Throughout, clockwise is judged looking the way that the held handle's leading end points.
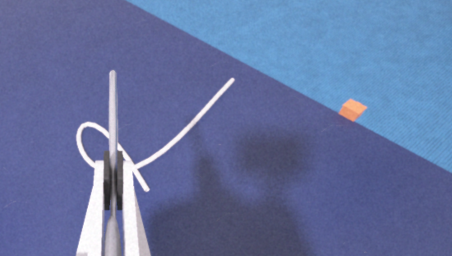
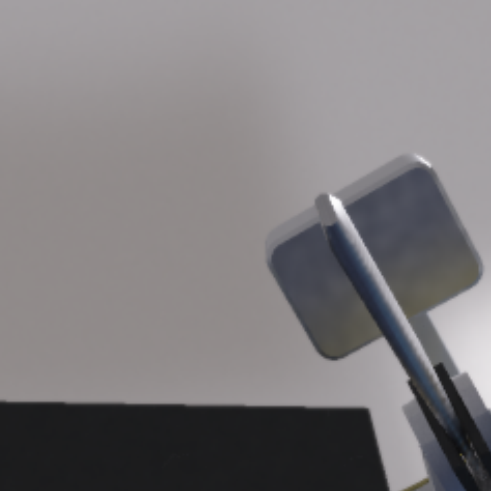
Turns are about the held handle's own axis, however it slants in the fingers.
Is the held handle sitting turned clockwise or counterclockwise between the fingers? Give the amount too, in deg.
Counterclockwise, 6 degrees

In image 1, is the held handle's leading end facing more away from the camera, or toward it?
Away
